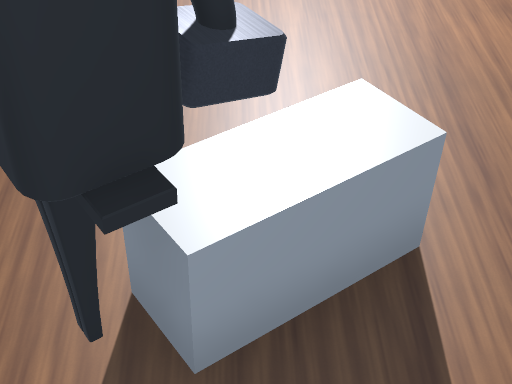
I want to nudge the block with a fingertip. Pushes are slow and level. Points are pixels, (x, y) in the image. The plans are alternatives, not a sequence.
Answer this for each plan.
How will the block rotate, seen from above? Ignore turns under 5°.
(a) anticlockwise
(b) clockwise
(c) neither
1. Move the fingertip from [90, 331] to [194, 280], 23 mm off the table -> c
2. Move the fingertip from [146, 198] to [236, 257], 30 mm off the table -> a
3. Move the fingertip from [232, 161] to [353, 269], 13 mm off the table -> b
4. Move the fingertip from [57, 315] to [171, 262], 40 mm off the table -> c
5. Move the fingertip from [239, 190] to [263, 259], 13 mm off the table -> a
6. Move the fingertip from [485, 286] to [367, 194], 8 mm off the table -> a
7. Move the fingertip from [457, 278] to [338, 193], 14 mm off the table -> a
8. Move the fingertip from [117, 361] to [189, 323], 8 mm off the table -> c
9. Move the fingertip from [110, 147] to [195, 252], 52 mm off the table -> a
